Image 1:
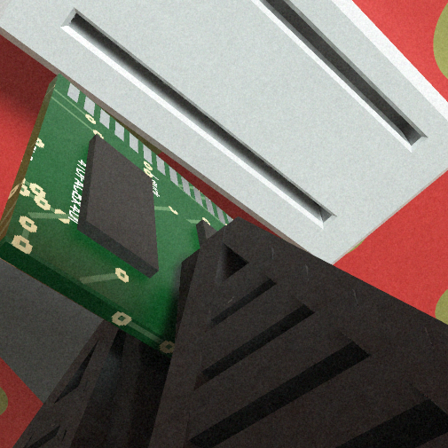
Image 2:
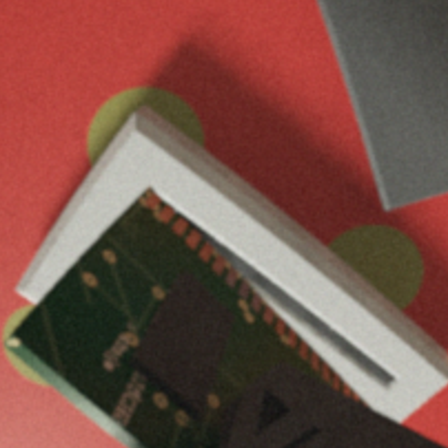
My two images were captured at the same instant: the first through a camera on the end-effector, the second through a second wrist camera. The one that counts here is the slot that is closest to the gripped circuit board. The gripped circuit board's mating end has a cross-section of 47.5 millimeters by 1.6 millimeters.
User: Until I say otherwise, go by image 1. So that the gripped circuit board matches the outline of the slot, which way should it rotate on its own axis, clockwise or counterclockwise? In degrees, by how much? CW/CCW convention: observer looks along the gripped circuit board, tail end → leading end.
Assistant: 7 deg counterclockwise
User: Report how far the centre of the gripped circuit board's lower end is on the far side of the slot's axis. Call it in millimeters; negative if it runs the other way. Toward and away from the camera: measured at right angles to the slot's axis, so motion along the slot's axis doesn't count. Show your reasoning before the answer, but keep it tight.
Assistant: Image 1: leading end at (212, 209), slot at (216, 133)
Image 2: leading end at (290, 332), slot at (282, 298)
Let g be the gap along the axis, d the offset away from image 1's camera, and s the offset to the right in image 1
s ≈ -0.4 mm
In image 1 it looks 9.4 mm out along the axis: 0.42 g + 0.91 d + 0.01 s = 9.4
In image 2 it looks 4.2 mm out along the axis: 0.46 g - 0.88 d - 0.09 s = 4.2
Solving: g = 15.3 mm, d = 3.3 mm
Answer: +3.3
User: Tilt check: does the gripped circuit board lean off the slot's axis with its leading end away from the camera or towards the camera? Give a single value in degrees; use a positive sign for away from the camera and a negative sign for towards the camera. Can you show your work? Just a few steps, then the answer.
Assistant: If it were straight, the gripped circuit board would be seen about 33° from end-on
It's seen about 32° from end-on
Its tail end leans 33 - 32 = 1° towards the camera, so its leading end points away from the camera
Answer: +1
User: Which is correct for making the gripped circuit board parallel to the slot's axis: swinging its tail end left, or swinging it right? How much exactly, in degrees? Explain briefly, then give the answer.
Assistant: Leading end at (212, 209)
10 mm back along its center line: (223, 255)
If it were straight, that would be at (211, 257)
The difference has a component of 11.8 px right
At about 8.96 px/mm, that's 11.8 / 8.96 = 1.3 mm
Its tail end leans asin(1.3 / 10) = 7° that way, so its leading end points left
Answer: 7 deg left
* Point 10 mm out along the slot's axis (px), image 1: (215, 166)
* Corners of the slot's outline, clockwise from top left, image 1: (75, 13), (332, 217), (323, 225), (66, 26)
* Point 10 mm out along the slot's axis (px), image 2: (284, 333)
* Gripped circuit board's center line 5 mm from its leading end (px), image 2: (286, 355)
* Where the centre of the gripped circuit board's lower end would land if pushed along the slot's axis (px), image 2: (286, 278)
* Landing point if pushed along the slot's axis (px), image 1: (213, 153)
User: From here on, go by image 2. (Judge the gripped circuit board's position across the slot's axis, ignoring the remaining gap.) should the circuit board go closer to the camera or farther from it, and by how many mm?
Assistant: farther from the camera, 3.2 mm
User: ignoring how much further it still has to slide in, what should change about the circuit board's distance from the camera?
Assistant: make it farther
